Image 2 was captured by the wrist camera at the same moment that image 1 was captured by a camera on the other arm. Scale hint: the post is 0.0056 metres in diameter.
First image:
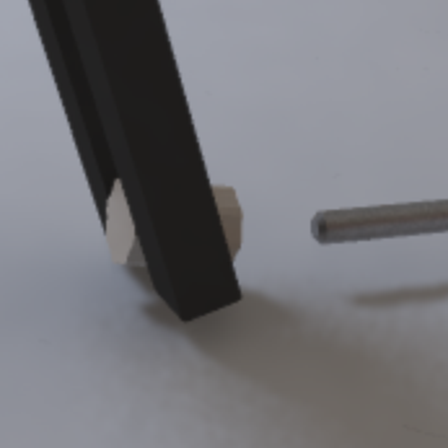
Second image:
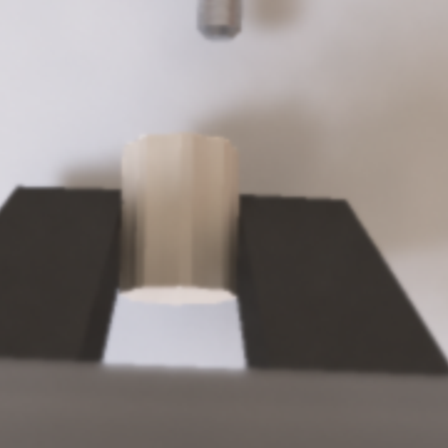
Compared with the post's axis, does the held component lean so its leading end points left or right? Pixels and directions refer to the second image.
Left
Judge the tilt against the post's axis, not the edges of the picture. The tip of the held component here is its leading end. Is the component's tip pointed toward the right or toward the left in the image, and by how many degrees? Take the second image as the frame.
Toward the left, 1.5°
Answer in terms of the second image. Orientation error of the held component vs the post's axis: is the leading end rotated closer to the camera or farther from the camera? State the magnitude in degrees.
9.4 degrees farther
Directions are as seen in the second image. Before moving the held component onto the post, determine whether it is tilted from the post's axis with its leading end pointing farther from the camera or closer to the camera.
Farther
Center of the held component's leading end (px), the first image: (226, 228)
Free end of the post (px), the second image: (218, 38)
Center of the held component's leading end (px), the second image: (180, 148)
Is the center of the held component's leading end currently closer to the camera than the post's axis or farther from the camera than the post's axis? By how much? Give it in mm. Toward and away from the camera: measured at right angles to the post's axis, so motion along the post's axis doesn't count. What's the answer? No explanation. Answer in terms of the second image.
0 mm
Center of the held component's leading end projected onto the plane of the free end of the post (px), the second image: (185, 36)
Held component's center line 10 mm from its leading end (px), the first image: (169, 224)
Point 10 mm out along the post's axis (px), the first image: (258, 234)
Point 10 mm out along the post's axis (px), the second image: (215, 117)
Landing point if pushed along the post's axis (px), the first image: (304, 220)
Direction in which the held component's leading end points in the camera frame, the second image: [0.01, -0.99, 0.11]
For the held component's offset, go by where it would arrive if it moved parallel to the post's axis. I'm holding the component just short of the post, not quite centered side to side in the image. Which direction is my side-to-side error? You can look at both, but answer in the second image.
Leftward.
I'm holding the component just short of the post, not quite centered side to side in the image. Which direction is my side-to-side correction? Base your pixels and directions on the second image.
Rightward.
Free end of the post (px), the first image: (314, 228)
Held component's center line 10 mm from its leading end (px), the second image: (179, 227)
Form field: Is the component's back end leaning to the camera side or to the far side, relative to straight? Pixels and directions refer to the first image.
The back end leans 4.6° to the camera side.
